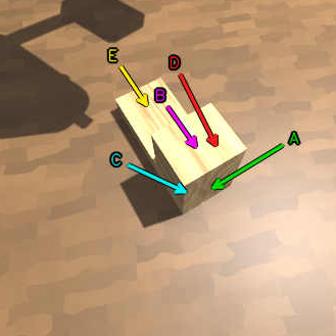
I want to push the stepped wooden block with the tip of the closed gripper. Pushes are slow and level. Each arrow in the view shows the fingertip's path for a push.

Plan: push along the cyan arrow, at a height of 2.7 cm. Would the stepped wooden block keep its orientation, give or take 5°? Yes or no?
No
